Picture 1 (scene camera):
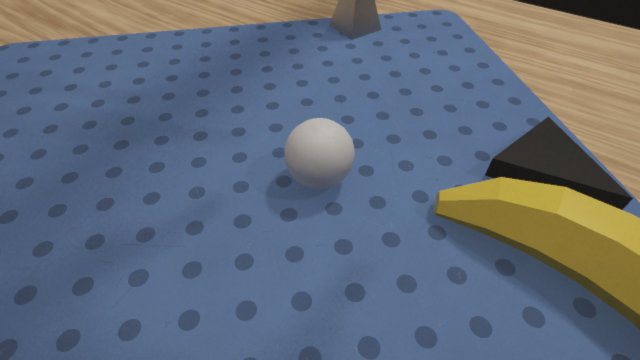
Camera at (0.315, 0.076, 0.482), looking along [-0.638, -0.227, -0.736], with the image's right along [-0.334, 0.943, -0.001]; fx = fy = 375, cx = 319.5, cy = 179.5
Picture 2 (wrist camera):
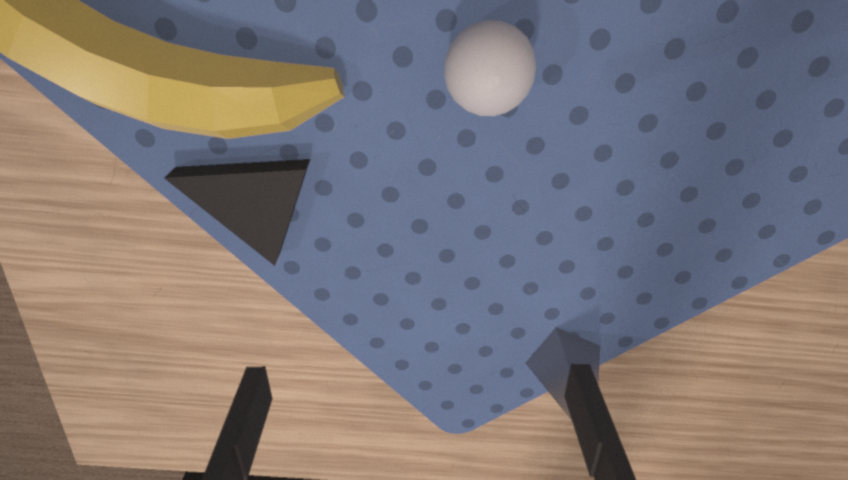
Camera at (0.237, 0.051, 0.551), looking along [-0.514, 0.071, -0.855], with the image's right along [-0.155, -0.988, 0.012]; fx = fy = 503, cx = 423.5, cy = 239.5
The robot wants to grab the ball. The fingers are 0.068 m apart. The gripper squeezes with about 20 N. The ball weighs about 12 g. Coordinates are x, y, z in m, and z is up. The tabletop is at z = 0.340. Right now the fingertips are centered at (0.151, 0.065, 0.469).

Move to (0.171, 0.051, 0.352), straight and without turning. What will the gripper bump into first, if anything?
Nothing

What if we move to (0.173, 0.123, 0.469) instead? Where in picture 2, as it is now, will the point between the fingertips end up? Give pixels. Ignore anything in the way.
(136, 343)

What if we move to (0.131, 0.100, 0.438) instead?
(318, 363)
